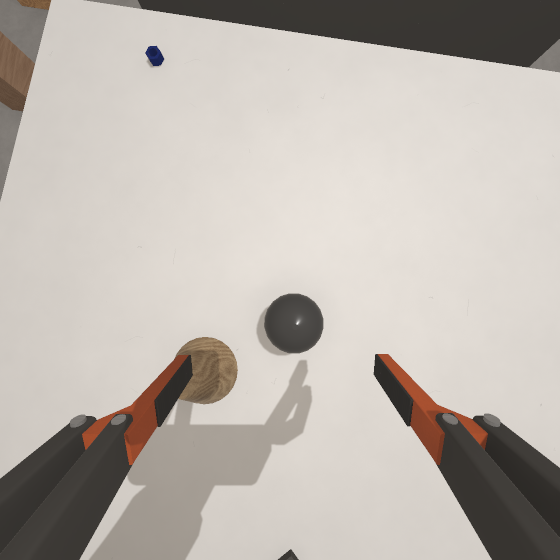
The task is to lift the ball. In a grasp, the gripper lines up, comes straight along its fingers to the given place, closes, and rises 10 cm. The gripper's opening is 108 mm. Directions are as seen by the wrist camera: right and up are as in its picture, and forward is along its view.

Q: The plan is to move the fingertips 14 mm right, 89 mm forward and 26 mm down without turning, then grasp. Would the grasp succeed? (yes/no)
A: no
